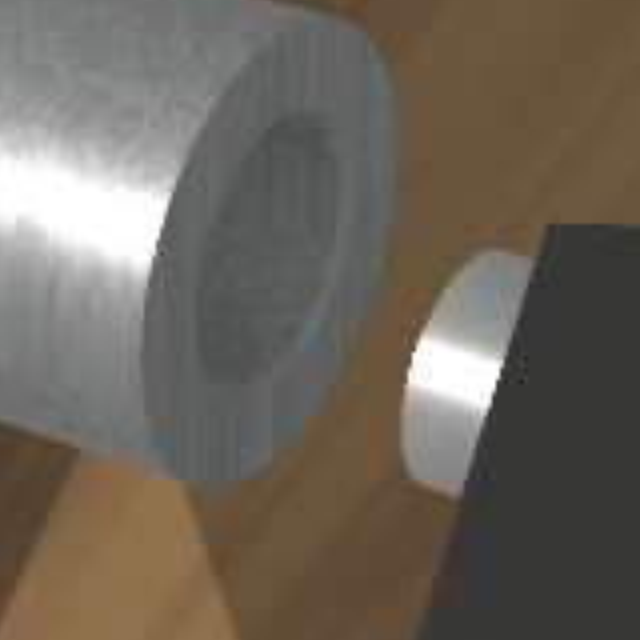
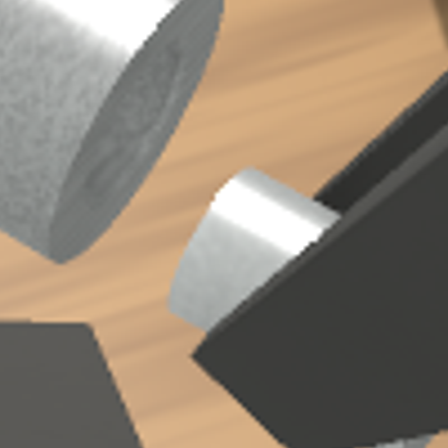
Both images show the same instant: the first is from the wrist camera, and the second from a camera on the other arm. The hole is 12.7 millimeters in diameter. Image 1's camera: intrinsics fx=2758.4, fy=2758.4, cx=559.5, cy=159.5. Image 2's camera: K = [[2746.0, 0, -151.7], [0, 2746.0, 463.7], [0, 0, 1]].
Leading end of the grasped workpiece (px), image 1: (465, 368)
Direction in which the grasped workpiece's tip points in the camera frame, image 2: [-0.81, -0.50, 0.30]
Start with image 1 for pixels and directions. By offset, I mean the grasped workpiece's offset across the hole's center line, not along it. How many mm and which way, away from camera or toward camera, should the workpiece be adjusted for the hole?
4 mm toward the camera.
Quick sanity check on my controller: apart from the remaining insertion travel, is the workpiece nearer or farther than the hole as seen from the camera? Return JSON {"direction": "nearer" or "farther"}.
{"direction": "farther"}
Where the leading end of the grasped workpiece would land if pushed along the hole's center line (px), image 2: (101, 176)
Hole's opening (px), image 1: (277, 254)
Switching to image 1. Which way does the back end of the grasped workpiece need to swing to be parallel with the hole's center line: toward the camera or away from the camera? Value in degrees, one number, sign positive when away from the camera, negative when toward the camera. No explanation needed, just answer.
2
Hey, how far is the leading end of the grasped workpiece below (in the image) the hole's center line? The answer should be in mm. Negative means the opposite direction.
2
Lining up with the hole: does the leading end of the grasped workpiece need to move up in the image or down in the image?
Up
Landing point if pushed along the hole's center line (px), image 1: (296, 316)
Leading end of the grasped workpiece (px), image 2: (212, 240)
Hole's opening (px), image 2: (137, 124)
